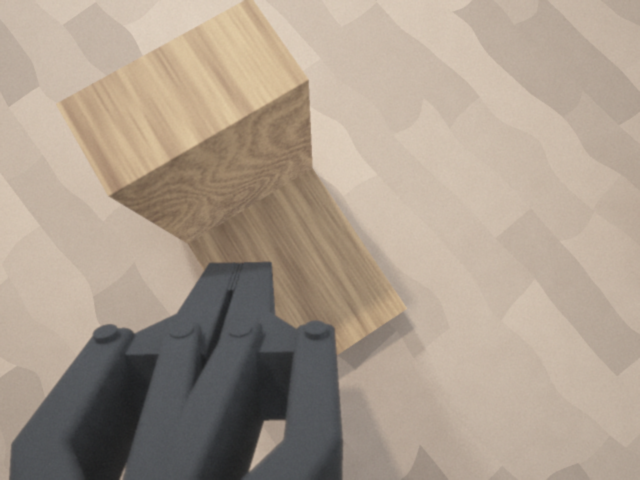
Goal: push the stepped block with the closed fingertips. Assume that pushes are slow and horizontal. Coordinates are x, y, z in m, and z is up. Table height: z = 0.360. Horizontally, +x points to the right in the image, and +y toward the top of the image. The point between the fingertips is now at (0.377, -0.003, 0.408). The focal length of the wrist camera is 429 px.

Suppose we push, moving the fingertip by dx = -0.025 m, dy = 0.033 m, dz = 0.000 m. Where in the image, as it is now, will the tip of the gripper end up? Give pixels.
(162, 181)

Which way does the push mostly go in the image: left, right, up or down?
up

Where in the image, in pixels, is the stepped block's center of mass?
(237, 182)

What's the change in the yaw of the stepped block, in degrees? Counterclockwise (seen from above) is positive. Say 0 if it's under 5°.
-23
